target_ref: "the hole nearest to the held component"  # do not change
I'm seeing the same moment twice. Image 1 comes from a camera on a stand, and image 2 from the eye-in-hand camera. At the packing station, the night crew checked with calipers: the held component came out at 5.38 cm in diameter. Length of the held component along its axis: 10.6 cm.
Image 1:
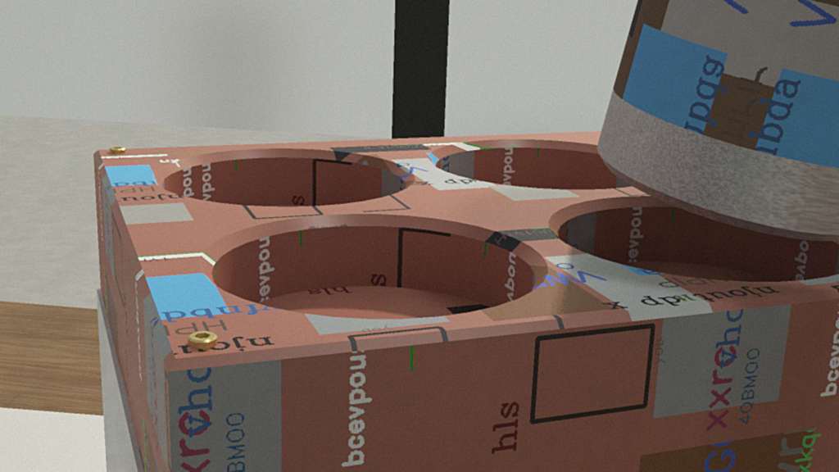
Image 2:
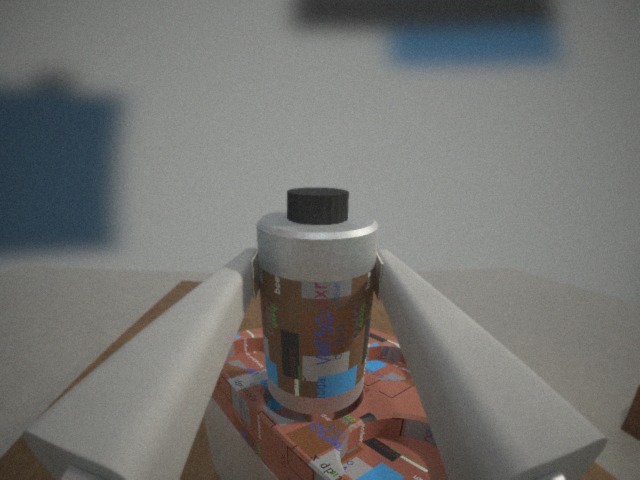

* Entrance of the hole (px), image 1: (701, 232)
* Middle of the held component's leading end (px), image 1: (727, 190)
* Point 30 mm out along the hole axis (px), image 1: (718, 81)
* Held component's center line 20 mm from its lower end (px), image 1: (760, 92)
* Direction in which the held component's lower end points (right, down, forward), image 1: [-0.21, 0.92, 0.34]
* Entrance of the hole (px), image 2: (311, 391)
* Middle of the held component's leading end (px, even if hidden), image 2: (315, 382)
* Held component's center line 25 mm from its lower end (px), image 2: (315, 347)
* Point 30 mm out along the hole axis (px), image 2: (312, 346)
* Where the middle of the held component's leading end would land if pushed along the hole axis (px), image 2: (315, 394)
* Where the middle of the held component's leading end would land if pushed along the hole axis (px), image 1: (722, 232)

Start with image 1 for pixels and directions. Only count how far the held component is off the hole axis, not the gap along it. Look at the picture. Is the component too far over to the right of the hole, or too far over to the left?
right

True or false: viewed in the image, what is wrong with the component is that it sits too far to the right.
True

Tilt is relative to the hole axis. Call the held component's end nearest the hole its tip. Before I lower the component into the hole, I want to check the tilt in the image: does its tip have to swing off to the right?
Yes

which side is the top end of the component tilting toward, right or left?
right

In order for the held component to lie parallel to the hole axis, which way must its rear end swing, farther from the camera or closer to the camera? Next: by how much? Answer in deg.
1° farther

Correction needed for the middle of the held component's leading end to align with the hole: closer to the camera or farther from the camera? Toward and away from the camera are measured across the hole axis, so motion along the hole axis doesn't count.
Closer

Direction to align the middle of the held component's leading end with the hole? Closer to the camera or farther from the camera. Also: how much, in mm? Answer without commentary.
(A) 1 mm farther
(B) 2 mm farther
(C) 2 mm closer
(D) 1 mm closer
C
